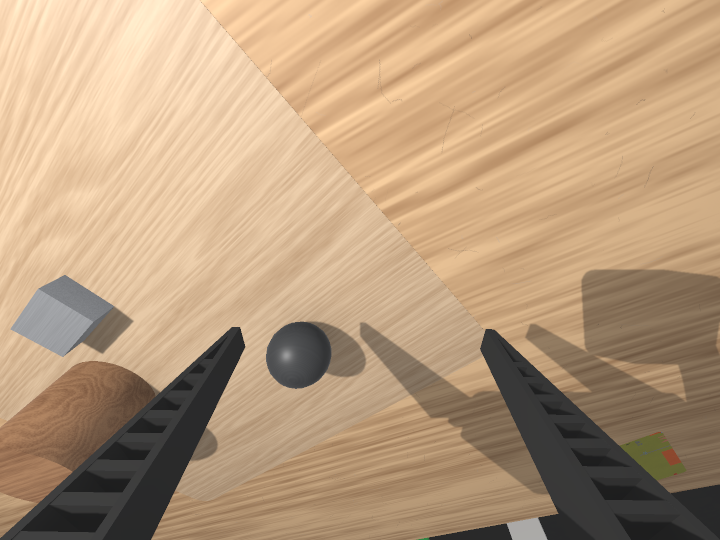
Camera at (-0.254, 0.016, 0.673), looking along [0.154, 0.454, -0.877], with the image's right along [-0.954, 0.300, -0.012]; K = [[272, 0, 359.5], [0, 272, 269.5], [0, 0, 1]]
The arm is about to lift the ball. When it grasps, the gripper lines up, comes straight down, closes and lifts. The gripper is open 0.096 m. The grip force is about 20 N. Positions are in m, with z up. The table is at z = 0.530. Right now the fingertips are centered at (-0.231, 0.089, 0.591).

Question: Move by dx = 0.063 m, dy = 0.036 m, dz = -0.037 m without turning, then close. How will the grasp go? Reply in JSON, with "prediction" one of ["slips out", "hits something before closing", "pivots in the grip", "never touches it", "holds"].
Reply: {"prediction": "holds"}

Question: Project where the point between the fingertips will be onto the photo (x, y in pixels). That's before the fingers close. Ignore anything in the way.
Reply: (282, 361)
